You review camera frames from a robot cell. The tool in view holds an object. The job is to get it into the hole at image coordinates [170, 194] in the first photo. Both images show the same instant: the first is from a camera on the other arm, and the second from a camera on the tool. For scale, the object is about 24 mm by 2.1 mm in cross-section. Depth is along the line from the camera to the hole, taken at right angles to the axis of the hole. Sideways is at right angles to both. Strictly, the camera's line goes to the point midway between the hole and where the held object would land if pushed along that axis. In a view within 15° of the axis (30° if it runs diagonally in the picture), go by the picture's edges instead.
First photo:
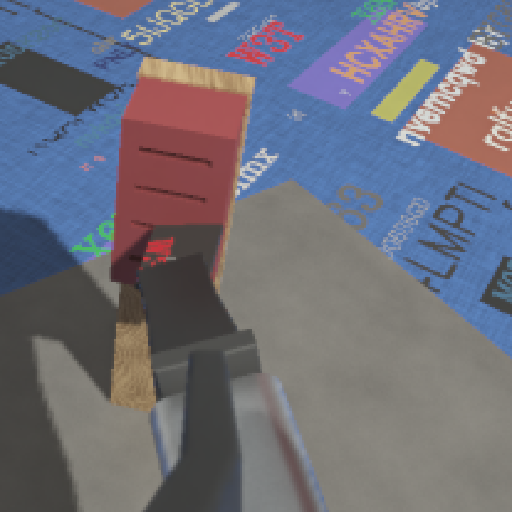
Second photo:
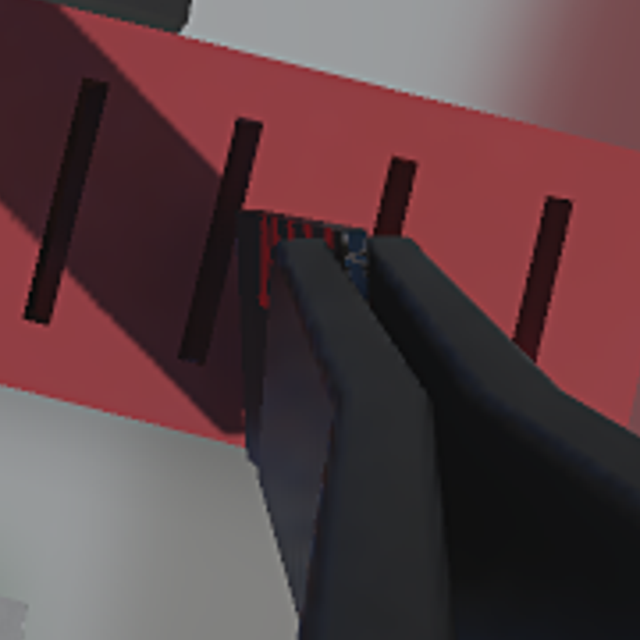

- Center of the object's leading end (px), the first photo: (189, 226)
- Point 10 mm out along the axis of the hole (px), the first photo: (164, 212)
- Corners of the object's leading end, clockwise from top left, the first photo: (155, 224), (222, 223), (223, 228), (156, 229)
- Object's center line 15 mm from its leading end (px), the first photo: (180, 253)
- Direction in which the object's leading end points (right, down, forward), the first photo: [0.23, -0.61, 0.76]
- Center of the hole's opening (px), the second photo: (375, 280)
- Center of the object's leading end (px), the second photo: (251, 333)
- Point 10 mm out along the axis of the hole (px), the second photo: (413, 291)
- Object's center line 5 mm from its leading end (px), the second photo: (265, 340)
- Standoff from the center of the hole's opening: 1.2 mm
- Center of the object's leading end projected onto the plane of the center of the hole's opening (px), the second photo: (248, 331)
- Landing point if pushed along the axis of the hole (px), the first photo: (189, 224)
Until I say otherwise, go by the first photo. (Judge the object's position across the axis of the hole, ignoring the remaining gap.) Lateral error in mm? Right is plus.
9.5 mm
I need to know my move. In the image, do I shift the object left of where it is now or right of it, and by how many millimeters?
Left of it, 9.5 mm
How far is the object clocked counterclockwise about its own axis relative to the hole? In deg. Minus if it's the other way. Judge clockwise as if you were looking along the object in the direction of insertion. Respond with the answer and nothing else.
16
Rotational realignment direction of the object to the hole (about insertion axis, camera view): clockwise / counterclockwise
clockwise
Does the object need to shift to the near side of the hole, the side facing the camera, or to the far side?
near
